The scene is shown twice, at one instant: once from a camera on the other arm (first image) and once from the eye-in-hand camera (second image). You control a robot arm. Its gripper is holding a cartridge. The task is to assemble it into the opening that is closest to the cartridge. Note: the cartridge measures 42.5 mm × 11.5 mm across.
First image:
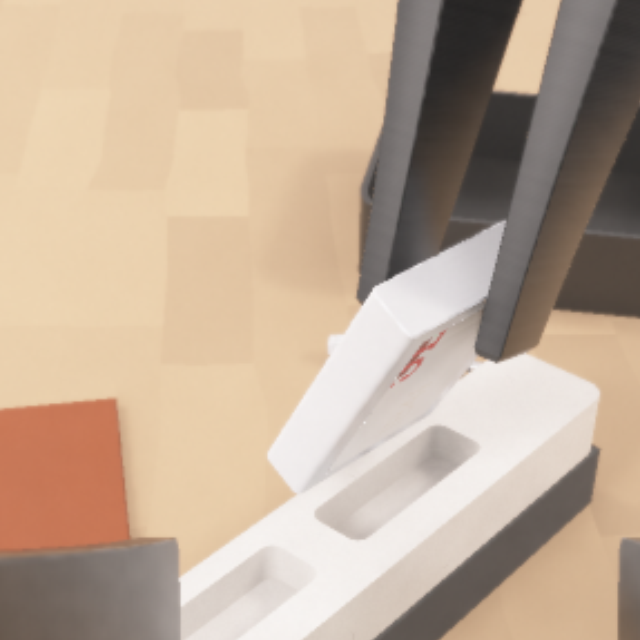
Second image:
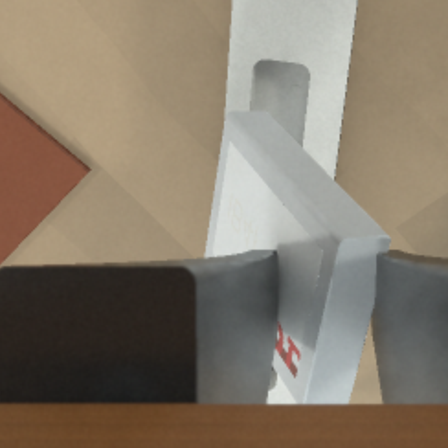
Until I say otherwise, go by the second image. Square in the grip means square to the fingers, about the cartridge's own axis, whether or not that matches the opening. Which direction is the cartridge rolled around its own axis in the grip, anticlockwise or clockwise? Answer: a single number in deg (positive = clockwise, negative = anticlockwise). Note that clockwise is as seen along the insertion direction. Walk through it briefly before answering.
Across its leading end, its midline runs from [213, 189] to [256, 187]
Square in the fingers, that would run from [213, 193] to [256, 183]
So it's rolled about 12° clockwise
Answer: 12
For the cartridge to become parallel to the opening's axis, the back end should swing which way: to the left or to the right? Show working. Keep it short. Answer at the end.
Leading end at [235, 188]
50 mm back along its center line: [322, 299]
If it were straight, that would be at [200, 291]
The difference has a component of 120.2 px to the right
At about 4.91 px/mm, that's 120.2 / 4.91 = 24.5 mm
Its back end leans asin(24.5 / 50) = 29° that way, so its leading end points to the left
Answer: left
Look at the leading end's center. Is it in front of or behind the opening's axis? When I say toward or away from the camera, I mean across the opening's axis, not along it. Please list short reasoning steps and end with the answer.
The second image: leading end at [235, 188], opening at [274, 145]
The first image: leading end at [352, 432], opening at [400, 479]
Let g be the gap along the axis, d the offset away from the second image's camera, and s the offset to the right in the second image
s ≈ -6.4 mm
In the second image it looks 13.0 mm out along the axis: 0.38 g + 0.92 d + 0.03 s = 13.0
In the first image it looks 9.6 mm out along the axis: 0.78 g - 0.42 d - 0.46 s = 9.6
Solving: g = 13.3 mm, d = 8.8 mm
Answer: behind
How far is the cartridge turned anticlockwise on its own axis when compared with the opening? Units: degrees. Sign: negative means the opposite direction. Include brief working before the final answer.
Across its leading end, its midline runs from [213, 189] to [256, 187]
Matched to the opening, that would run from [213, 190] to [256, 185]
So it's rolled about 4° clockwise
Answer: -4
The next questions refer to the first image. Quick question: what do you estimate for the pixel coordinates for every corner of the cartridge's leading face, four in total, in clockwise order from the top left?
[263, 454], [402, 373], [434, 412], [296, 497]
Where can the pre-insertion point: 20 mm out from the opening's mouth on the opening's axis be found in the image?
[403, 406]
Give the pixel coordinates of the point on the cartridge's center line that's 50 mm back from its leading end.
[448, 303]
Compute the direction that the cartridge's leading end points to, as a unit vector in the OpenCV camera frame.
[-0.39, 0.46, 0.80]
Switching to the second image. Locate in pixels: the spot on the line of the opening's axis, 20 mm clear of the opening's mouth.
[266, 175]
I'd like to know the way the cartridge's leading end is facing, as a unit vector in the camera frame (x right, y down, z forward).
[-0.44, -0.48, 0.76]
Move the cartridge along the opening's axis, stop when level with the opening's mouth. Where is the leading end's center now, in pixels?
[242, 167]
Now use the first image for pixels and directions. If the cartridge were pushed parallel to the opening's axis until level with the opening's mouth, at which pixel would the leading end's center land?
[351, 480]
